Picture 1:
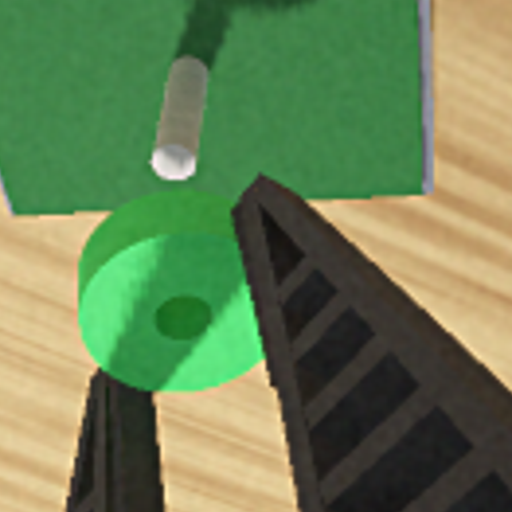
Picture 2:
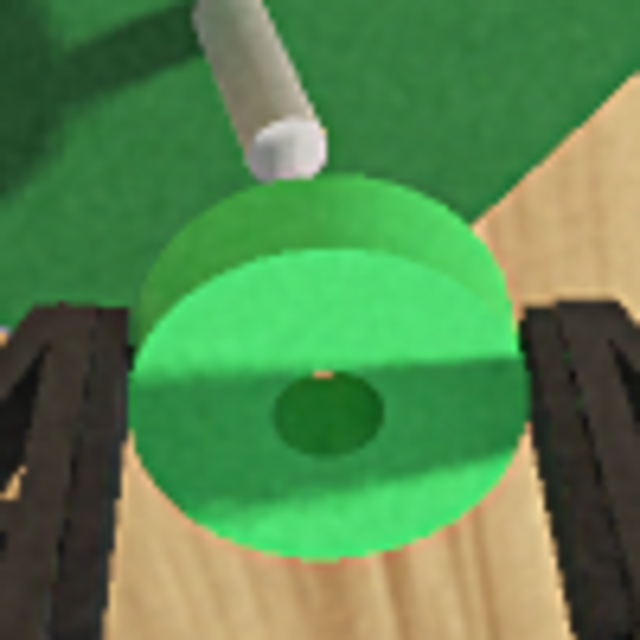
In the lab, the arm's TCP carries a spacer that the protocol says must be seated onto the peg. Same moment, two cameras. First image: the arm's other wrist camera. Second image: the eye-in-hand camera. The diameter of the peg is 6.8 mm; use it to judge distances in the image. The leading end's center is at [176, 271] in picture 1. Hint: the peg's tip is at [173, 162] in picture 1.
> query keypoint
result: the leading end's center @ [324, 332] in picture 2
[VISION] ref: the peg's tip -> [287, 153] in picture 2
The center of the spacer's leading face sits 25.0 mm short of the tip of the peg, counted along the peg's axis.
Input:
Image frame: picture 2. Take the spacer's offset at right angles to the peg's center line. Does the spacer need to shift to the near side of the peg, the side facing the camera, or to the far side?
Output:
far

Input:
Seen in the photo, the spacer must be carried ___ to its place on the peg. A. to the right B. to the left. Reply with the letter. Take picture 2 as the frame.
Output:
A

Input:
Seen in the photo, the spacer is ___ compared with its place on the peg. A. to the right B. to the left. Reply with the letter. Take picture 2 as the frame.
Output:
B

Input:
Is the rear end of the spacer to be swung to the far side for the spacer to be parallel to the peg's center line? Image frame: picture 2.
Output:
yes

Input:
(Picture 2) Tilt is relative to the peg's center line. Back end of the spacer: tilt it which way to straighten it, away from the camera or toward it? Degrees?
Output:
Away from the camera, 9°
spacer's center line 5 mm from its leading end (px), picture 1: [180, 295]
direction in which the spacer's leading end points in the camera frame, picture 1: [-0.05, -0.57, 0.82]
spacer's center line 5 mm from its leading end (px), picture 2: [326, 373]
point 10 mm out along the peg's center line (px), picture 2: [317, 222]
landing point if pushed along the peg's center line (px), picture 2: [248, 142]
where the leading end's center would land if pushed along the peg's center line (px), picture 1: [194, 154]
